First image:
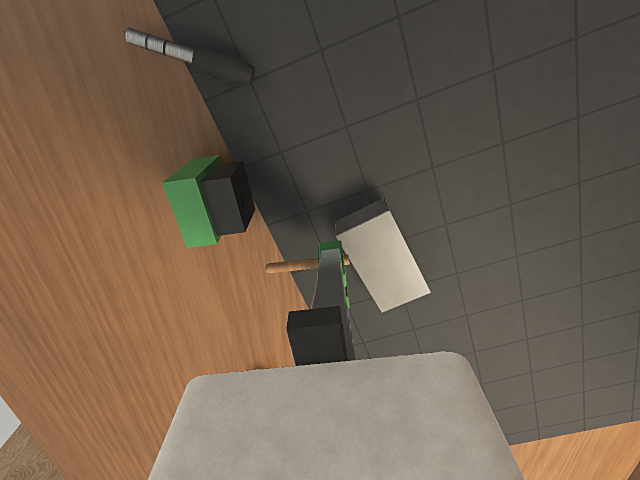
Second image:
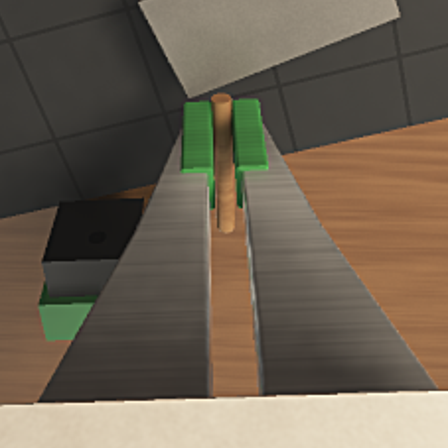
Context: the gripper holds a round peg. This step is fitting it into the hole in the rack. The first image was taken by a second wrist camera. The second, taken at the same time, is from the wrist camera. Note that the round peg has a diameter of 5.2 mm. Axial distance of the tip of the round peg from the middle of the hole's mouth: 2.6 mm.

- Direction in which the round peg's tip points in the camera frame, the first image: [-0.99, 0.11, 0.08]
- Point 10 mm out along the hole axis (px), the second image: [92, 210]
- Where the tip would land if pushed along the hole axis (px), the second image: [226, 237]
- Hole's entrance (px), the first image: [242, 200]
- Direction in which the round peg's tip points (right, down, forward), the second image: [0.05, 0.88, 0.47]
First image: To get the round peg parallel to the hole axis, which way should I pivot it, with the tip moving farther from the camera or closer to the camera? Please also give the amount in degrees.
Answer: 0°
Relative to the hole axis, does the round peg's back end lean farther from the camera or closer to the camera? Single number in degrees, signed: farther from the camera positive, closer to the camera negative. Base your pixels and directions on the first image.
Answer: 0
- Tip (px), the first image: [265, 268]
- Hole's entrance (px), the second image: [97, 237]
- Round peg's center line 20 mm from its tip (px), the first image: [302, 264]
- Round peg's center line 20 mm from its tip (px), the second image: [224, 174]
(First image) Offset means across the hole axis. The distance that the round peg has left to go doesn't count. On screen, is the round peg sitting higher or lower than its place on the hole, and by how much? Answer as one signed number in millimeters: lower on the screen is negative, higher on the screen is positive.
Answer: -34.8 mm
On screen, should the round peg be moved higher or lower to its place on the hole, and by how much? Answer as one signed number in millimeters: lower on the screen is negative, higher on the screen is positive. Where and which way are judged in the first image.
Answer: +34.8 mm
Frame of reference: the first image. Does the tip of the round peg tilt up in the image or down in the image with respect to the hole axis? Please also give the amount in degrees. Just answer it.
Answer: 1° up
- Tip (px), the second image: [226, 230]
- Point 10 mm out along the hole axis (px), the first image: [263, 197]
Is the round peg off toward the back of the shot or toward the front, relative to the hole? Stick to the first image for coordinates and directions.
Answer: Toward the back
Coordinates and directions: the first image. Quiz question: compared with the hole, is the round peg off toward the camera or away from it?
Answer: Away from it
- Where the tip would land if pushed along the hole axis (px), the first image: [260, 269]
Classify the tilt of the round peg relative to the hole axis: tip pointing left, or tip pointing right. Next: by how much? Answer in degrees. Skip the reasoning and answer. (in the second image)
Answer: 1° left
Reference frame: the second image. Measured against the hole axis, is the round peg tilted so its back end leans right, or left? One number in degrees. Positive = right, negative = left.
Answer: 1
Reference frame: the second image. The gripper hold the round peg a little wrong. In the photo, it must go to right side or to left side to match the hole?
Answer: Left side
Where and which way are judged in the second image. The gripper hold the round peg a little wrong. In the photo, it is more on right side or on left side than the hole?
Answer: Right side
